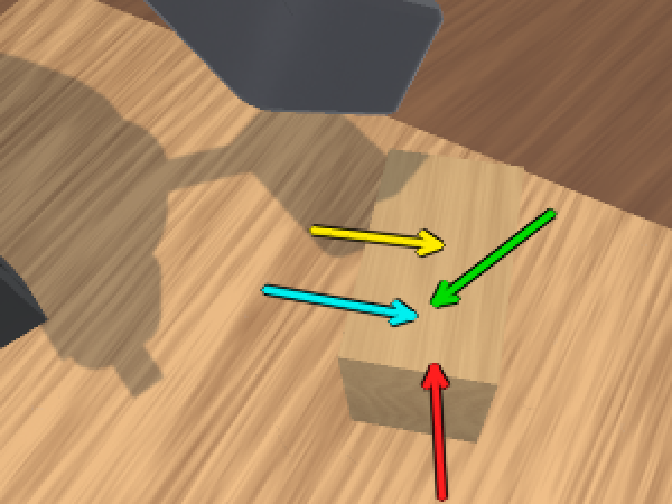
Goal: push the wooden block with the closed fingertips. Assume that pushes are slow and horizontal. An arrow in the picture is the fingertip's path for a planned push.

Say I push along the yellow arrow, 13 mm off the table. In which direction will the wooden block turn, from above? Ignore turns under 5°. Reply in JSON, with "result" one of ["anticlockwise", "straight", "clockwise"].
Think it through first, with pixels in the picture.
The push goes from (313, 230) to (439, 245).
In the picture, it goes mostly right.
The center of mass is at (433, 299). Projected to the push's height, it's at (431, 319).
The push's line passes above the center of mass.
Pushing right, above the center of mass, turns it clockwise.
Answer: {"result": "clockwise"}
